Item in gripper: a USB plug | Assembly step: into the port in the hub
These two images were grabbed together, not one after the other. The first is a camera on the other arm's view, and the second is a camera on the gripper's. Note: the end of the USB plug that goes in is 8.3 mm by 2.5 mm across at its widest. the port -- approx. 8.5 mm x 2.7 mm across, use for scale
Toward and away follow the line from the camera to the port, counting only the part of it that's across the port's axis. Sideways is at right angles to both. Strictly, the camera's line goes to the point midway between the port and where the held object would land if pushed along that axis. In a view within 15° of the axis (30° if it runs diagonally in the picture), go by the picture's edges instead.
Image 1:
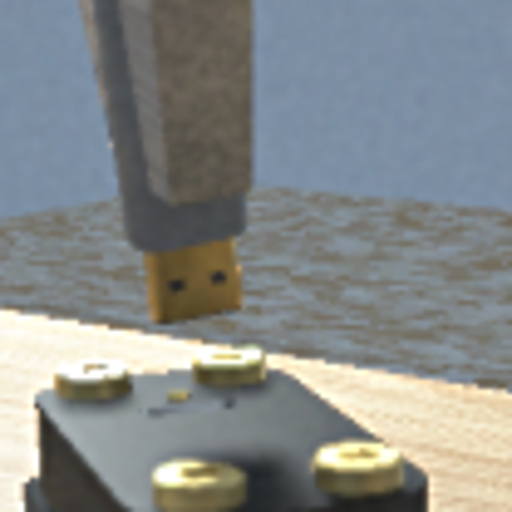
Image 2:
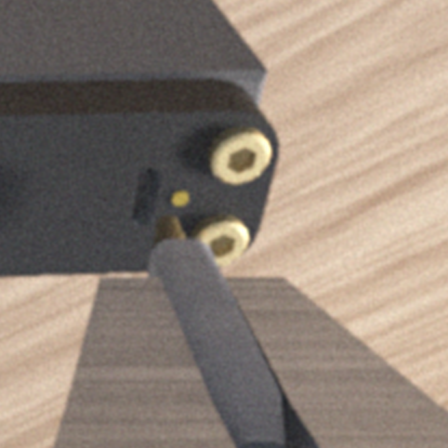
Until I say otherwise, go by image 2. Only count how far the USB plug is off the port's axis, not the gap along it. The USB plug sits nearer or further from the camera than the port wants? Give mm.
Further, 1 mm.
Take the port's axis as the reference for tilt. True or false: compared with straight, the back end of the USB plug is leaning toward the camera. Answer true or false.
true
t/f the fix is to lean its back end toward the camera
false
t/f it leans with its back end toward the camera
true
